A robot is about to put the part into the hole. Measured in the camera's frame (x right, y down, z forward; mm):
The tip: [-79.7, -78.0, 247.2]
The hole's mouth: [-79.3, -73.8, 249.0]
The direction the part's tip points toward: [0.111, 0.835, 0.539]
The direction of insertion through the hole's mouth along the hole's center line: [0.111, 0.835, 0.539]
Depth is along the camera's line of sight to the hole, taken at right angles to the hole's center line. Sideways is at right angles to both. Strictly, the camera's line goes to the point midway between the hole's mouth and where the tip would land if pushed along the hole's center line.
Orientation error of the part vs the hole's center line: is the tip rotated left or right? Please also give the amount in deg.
0°
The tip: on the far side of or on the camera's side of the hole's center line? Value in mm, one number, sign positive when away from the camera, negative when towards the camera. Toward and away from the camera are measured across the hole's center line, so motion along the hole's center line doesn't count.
0.7
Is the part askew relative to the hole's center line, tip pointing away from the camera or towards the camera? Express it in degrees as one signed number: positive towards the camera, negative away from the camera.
0
